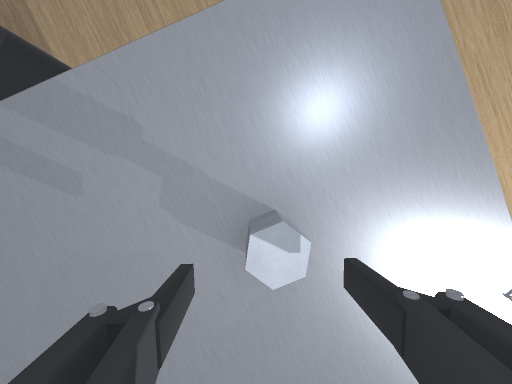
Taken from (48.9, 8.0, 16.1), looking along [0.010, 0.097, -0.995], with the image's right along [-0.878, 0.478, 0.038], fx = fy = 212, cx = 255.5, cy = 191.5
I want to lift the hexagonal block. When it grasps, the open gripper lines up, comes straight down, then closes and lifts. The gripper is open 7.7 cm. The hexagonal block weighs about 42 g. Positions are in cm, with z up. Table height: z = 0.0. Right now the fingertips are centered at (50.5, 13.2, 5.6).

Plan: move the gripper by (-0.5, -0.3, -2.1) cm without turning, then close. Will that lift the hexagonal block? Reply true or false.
true

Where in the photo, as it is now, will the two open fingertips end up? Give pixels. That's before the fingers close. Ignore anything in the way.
(208, 254) and (334, 249)

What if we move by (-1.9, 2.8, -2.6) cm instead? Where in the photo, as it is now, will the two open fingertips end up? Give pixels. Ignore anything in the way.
(252, 281) and (370, 277)

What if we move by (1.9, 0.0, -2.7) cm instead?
(178, 272) and (299, 267)
